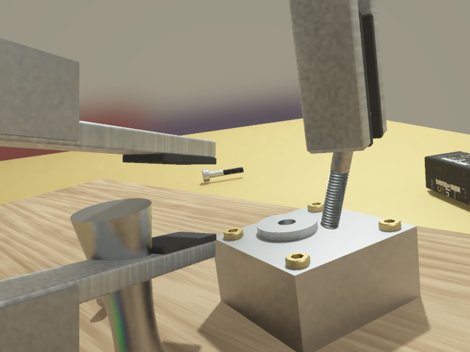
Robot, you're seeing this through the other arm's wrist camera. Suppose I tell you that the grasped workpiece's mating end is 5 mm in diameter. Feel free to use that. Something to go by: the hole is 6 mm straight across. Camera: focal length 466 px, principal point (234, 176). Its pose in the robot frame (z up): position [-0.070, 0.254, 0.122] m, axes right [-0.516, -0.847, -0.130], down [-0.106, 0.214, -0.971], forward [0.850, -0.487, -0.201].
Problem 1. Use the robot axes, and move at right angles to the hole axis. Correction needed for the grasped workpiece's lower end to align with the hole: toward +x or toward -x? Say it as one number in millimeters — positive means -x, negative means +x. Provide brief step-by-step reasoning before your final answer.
Move to the right ≈ -12.2 mm, along [-0.62, -0.79, 0.00]
Move away from the viewer ≈ 27.0 mm, along [0.79, -0.62, 0.00]
x: -12.2 × -0.62 + 27.0 × 0.79 = 28.9 mm
Final answer: -28.9
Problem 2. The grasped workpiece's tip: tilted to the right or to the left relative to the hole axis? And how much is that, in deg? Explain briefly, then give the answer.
Tip at (329, 225)
10 mm back along its center line: (335, 191)
If it were straight, that would be at (325, 189)
The difference has a component of 9.4 px to the right
At about 3.92 px/mm, that's 9.4 / 3.92 = 2.4 mm
Its upper end leans asin(2.4 / 10) = 14° that way, so its tip points to the left
Final answer: Left, 14°
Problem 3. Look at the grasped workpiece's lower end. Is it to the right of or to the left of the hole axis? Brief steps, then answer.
Tip at (329, 225), hole at (286, 222)
Gap along the axis ≈ 6.8 mm
Pushed straight in, it lands at (331, 249)
Its miss has a component of 41.2 px to the right
Scale that way ≈ 3.38 px/mm
Offset = 41.2 / 3.38 = 12.2 mm
Final answer: Right
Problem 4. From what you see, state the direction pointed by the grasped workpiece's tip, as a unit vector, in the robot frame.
[0.26, 0.10, -0.96]
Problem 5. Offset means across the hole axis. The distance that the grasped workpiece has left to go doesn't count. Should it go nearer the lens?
No
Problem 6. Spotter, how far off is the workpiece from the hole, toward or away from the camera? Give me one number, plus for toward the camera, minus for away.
+27.0 mm
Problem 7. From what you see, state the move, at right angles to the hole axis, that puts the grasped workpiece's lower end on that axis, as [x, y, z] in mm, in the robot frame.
[28.7, -7.0, 0.0]
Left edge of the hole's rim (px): (277, 222)
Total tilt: 16°
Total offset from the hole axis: 29.6 mm
